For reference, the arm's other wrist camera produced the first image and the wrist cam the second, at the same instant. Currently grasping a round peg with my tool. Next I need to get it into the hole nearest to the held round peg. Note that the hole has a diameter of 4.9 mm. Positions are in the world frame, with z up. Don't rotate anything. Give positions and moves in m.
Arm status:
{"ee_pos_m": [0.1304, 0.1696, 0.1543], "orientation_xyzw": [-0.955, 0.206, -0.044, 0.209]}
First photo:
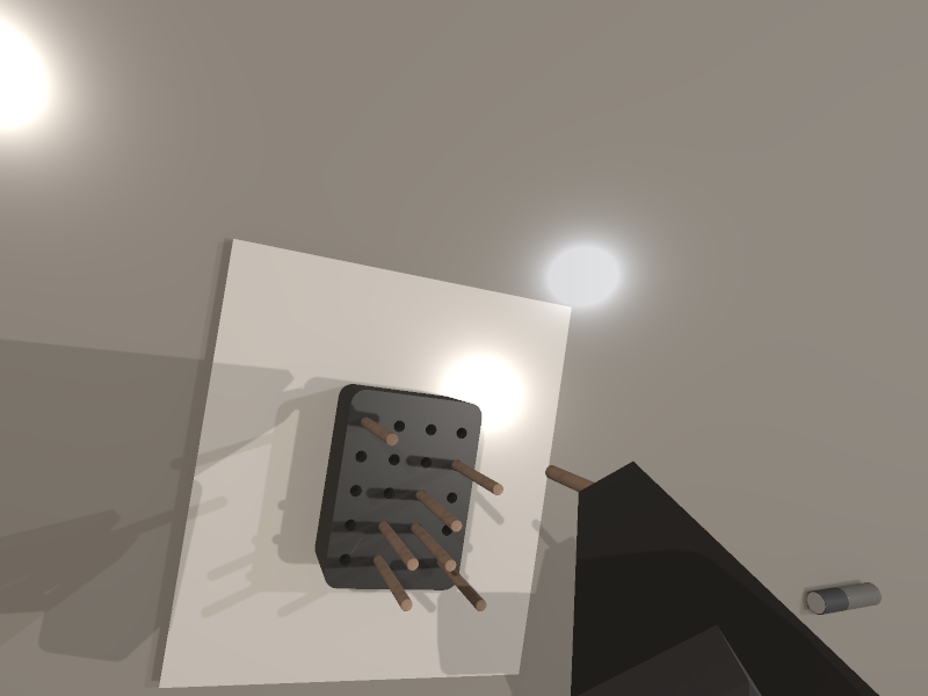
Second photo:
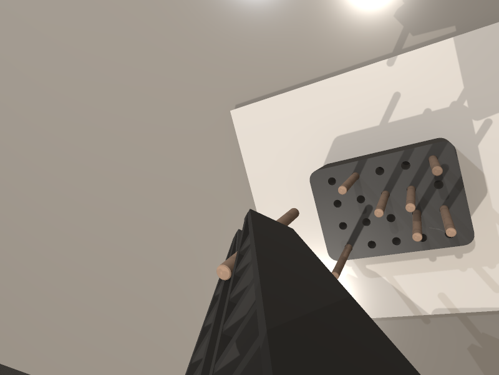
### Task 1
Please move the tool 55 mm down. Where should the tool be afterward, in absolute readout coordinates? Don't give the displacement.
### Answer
[0.1304, 0.1696, 0.0993]
